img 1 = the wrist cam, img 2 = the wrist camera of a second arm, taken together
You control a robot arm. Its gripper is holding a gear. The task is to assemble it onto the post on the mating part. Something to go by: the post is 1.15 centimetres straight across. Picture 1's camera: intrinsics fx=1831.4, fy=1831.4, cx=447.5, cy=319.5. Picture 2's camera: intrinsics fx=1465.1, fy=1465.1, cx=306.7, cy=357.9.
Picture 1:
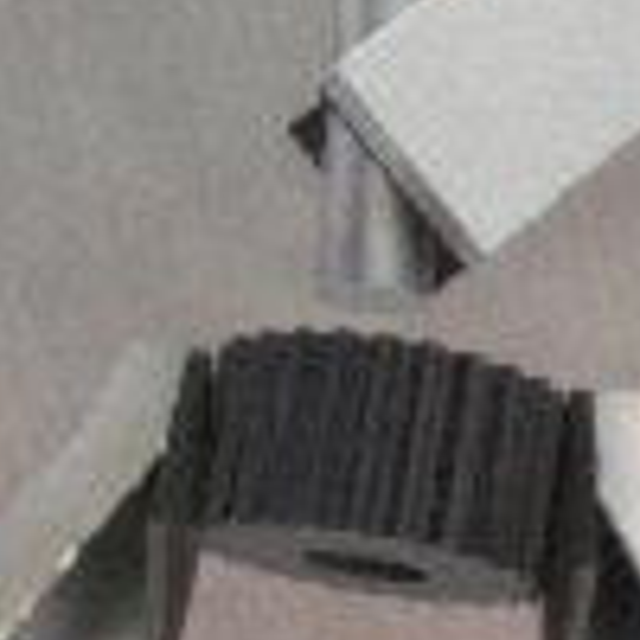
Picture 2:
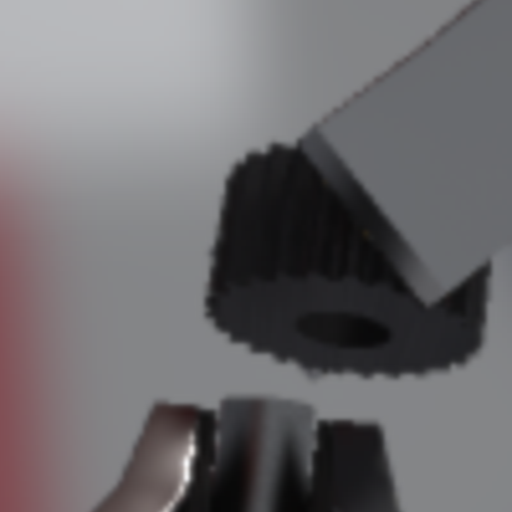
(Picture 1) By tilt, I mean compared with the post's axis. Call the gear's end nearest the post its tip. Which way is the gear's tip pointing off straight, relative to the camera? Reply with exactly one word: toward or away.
away

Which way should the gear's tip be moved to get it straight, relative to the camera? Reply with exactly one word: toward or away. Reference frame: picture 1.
toward

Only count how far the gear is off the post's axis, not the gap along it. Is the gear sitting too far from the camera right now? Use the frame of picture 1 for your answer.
No

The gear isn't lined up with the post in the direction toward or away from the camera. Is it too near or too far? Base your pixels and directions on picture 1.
Too near

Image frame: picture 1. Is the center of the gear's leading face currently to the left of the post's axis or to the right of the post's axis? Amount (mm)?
right, 3 mm

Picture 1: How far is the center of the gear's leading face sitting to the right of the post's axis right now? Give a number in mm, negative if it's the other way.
3

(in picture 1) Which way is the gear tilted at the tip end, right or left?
Right
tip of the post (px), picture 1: (372, 299)
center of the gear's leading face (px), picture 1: (395, 386)
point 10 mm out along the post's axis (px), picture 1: (366, 399)
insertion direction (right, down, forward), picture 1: [0.05, -0.98, 0.22]
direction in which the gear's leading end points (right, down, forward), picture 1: [0.15, -0.94, 0.30]
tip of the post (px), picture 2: (268, 405)
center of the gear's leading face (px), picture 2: (342, 330)
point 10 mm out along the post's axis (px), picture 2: (276, 324)
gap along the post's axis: 10 mm
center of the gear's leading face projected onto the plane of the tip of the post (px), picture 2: (335, 411)
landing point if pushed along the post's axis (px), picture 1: (402, 283)
